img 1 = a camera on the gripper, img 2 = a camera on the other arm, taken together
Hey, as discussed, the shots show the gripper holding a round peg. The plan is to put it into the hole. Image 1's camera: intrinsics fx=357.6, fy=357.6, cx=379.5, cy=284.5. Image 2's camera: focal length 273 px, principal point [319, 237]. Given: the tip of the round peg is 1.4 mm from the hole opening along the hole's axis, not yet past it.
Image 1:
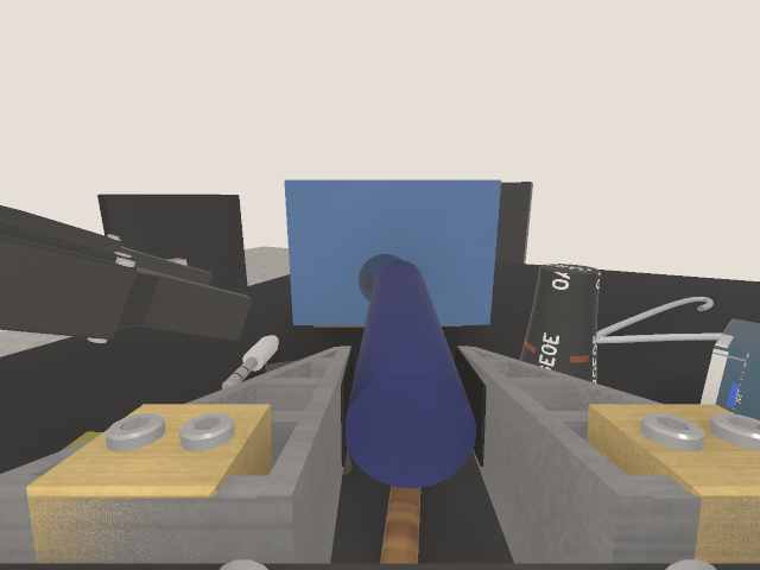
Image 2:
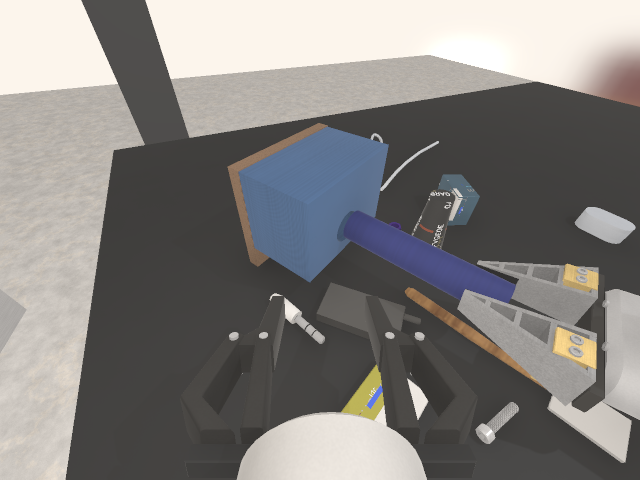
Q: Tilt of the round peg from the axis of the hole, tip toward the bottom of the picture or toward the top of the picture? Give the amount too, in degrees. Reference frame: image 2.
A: 2° up
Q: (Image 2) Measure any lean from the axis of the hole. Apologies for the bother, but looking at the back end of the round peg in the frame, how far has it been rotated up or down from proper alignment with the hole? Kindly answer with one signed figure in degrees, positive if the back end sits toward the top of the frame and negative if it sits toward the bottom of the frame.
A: -2°
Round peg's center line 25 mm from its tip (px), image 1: [400, 297]
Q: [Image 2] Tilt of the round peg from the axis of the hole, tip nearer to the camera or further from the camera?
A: Further
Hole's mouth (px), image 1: [385, 280]
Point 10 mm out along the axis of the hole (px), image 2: [356, 231]
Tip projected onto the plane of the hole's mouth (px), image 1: [398, 284]
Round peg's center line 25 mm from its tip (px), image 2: [376, 236]
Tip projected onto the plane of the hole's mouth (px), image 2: [351, 223]
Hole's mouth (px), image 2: [346, 226]
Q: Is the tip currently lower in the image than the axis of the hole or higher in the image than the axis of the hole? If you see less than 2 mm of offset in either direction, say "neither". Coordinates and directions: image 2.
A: Higher
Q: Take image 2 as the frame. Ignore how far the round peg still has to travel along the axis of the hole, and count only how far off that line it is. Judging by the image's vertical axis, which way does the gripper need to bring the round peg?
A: Down
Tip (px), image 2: [352, 224]
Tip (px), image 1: [399, 284]
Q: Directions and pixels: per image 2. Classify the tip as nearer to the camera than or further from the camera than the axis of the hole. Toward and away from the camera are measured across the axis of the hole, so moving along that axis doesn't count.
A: Further
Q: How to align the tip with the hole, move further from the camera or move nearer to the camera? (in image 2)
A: Nearer
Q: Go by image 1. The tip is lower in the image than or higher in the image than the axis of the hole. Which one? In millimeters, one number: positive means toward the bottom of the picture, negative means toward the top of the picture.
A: 1.9
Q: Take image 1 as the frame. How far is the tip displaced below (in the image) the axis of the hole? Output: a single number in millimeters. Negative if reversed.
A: 1.9
